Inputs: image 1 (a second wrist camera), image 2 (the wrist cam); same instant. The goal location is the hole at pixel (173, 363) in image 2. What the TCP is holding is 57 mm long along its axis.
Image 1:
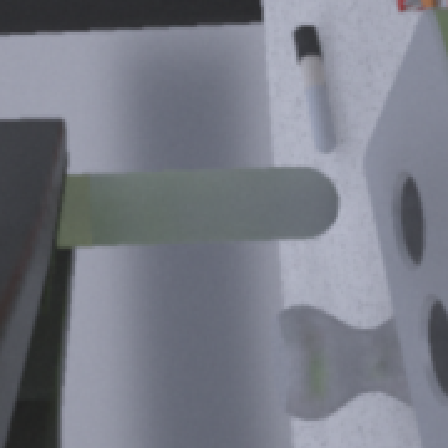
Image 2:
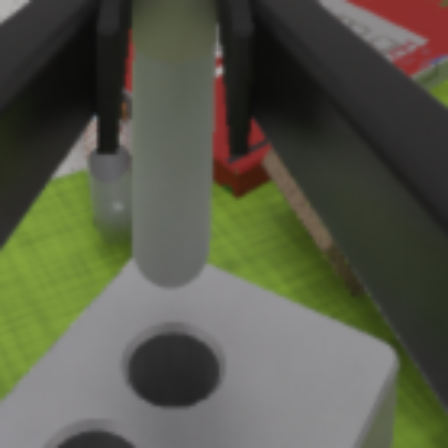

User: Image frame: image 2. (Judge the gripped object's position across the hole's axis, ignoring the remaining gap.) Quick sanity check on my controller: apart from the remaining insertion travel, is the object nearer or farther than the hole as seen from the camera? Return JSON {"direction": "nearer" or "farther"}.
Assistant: {"direction": "farther"}
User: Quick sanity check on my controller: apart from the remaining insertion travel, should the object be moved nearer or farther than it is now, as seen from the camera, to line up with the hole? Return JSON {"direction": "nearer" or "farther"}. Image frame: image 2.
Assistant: {"direction": "nearer"}
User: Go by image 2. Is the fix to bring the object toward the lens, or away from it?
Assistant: Toward the lens, 5.1 mm.
